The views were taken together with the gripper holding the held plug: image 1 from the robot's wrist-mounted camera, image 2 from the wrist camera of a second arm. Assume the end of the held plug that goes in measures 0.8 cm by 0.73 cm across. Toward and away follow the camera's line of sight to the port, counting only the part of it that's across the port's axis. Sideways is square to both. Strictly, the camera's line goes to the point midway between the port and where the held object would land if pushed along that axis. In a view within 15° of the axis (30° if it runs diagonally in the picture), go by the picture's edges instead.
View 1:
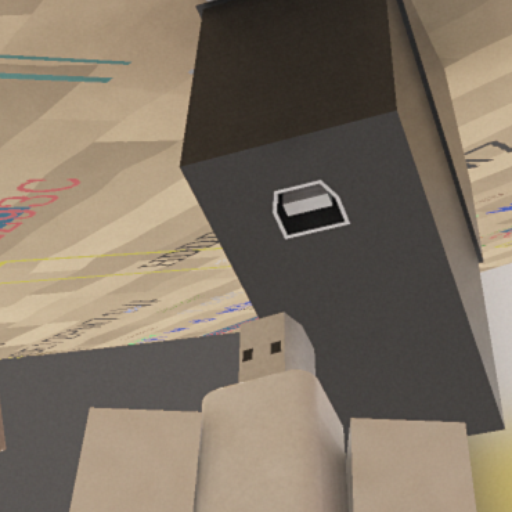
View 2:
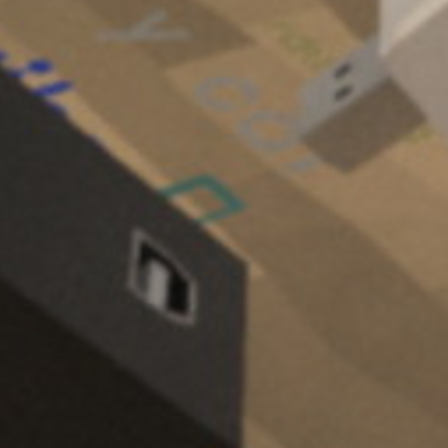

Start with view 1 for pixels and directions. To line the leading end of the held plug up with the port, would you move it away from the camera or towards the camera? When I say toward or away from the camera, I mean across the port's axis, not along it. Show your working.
View 1: tip at (273, 336), port at (307, 208)
View 2: tip at (321, 136), port at (163, 281)
Let g be the gap along the axis, d the offset away from view 1's camera, and s the offset to the right in view 1
s ≈ -4.0 mm
In view 1 it looks 15.6 mm out along the axis: 0.66 g + 0.75 d + 0.02 s = 15.6
In view 2 it looks 21.1 mm out along the axis: 0.87 g - 0.07 d - 0.49 s = 21.1
Solving: g = 22.1 mm, d = 1.4 mm
Answer: towards
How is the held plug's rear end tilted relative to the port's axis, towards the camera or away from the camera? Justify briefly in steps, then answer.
If it were straight, the held plug would be seen about 49° from end-on
It's seen about 46° from end-on
Its rear end leans 49 - 46 = 3° towards the camera, so its tip points away from the camera
Answer: towards
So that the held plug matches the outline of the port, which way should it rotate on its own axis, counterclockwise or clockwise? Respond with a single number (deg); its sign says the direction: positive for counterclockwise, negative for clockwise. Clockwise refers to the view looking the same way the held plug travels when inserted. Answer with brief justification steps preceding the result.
Across its tip, its midline runs from (242, 345) to (303, 328)
Matched to the port, that would run from (242, 344) to (304, 329)
So it's rolled about 2° counterclockwise
Answer: -2
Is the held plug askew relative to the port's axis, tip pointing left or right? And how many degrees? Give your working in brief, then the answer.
Tip at (273, 336)
20 mm back along its center line: (273, 470)
If it were straight, that would be at (267, 476)
The difference has a component of 6.0 px right
At about 9.3 px/mm, that's 6.0 / 9.3 = 0.6 mm
Its rear end leans asin(0.6 / 20) = 2° that way, so its tip points left
Answer: 2° left
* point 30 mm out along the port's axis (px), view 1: (306, 381)
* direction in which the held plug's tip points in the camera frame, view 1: [0.01, -0.63, 0.78]
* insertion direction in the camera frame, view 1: [0.05, -0.67, 0.74]
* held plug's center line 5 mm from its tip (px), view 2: (361, 109)
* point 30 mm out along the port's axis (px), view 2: (383, 112)
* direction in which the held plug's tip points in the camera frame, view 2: [-0.71, 0.47, 0.52]
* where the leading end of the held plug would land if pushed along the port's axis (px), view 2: (166, 256)
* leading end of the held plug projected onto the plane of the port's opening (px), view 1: (277, 215)
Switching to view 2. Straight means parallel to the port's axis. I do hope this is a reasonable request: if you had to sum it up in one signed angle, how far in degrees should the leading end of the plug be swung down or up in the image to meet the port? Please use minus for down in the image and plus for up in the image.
-3°
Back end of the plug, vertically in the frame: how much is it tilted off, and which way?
3°, down
